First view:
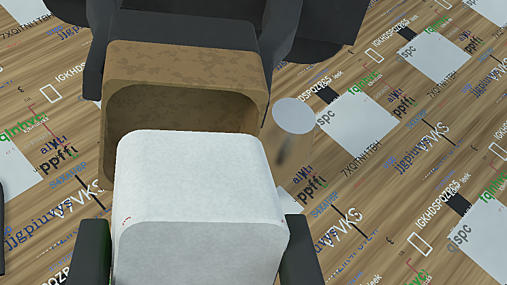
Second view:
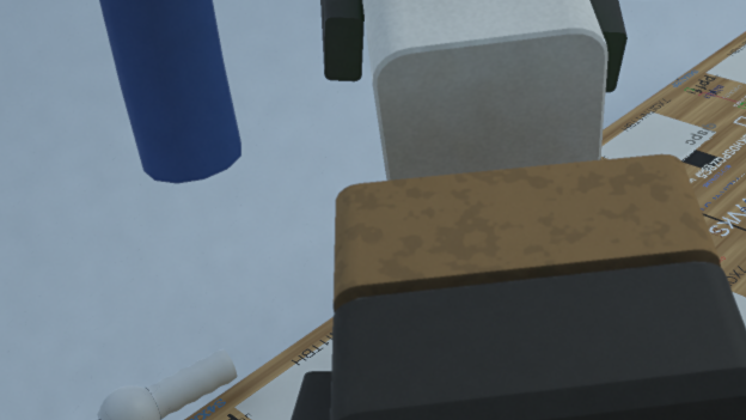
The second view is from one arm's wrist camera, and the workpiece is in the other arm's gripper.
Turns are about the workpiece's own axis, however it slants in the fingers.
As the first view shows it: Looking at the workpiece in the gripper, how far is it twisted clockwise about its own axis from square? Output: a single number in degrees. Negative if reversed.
9

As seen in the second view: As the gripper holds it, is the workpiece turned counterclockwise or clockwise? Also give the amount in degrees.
counterclockwise, 9°

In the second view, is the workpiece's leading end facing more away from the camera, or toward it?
toward
